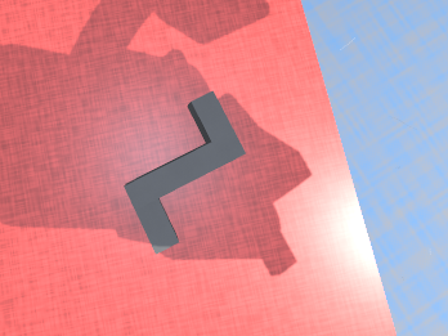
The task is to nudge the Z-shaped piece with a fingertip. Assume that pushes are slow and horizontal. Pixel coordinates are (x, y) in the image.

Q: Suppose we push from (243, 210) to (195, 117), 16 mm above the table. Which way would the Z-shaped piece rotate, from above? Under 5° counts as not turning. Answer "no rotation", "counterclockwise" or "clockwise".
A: counterclockwise
